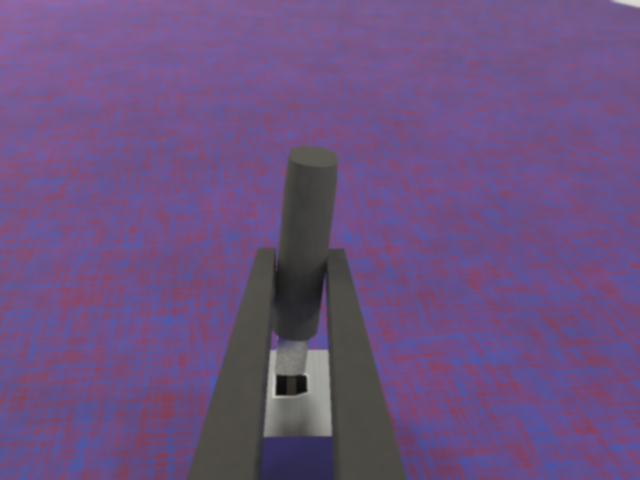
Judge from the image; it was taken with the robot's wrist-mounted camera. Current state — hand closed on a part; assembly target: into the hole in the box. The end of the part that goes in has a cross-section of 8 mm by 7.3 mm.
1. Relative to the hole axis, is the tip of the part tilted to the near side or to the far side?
near side
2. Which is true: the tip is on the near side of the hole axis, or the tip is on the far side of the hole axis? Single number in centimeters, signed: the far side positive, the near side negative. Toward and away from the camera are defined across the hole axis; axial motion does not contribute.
0.35
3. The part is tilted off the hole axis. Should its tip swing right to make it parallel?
yes
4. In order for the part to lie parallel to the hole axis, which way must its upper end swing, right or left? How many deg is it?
5° left
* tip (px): [289, 365]
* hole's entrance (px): [291, 384]
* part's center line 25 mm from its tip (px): [299, 276]
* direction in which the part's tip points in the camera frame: [-0.11, 0.90, 0.41]
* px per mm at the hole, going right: 4.1
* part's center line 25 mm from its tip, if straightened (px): [290, 278]
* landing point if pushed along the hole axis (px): [289, 374]
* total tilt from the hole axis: 5°
